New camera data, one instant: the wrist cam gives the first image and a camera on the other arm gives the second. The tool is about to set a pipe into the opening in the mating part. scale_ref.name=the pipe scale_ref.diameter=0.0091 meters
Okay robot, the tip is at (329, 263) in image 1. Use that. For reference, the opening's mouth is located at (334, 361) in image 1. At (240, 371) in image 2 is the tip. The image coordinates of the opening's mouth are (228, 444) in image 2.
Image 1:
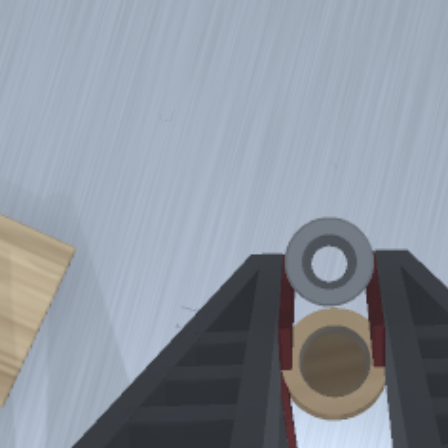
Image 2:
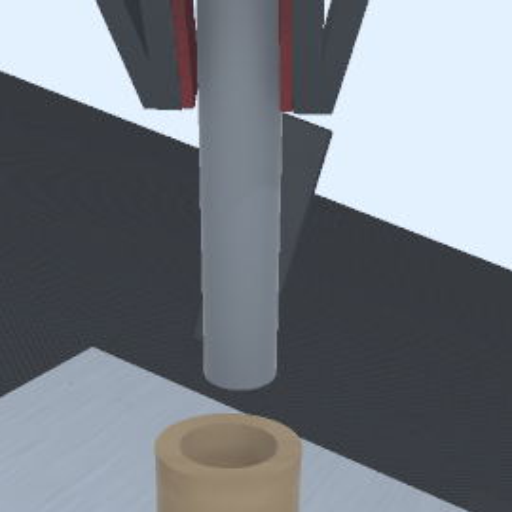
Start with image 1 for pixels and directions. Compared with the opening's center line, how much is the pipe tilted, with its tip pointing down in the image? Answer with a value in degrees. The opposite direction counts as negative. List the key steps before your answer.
Tip at (329, 263)
50 mm back along its center line: (329, 262)
If it were straight, that would be at (328, 212)
The difference has a component of 49.7 px down in the image
At about 8.72 px/mm, that's 49.7 / 8.72 = 5.7 mm
Its back end leans asin(5.7 / 50) = 7° that way, so its tip points up in the image
Answer: -7
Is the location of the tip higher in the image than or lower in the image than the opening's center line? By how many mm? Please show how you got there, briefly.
Tip at (329, 263), opening at (334, 361)
Gap along the axis ≈ 2.6 mm
Pushed straight in, it lands at (329, 265)
Its miss has a component of 95.4 px up in the image
Scale that way ≈ 6.23 px/mm
Offset = 95.4 / 6.23 = 15.3 mm
Answer: Higher, 15.3 mm
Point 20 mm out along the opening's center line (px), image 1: (335, 356)
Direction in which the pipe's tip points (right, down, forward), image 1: [0.02, -0.03, 1.00]
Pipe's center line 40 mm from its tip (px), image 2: (240, 29)
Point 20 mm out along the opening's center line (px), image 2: (230, 275)
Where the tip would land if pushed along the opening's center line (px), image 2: (239, 390)
